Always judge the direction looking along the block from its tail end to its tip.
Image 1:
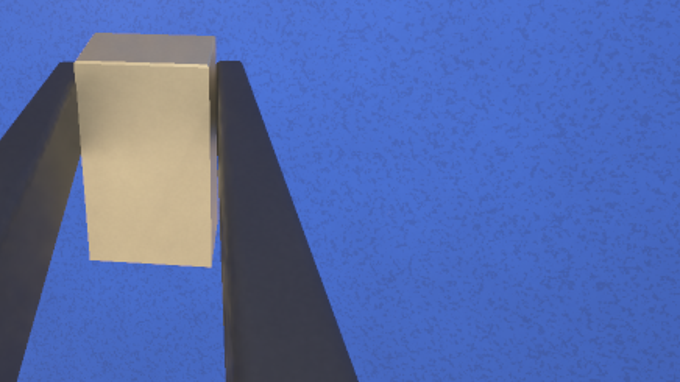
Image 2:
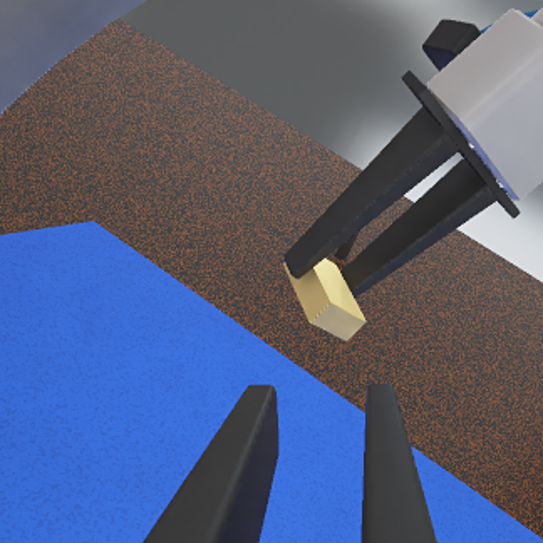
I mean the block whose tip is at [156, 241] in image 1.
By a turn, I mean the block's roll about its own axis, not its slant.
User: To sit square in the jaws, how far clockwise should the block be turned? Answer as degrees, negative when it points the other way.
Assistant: -6

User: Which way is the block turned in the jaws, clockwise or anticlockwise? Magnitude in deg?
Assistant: 6° clockwise

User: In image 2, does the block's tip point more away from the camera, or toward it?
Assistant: toward
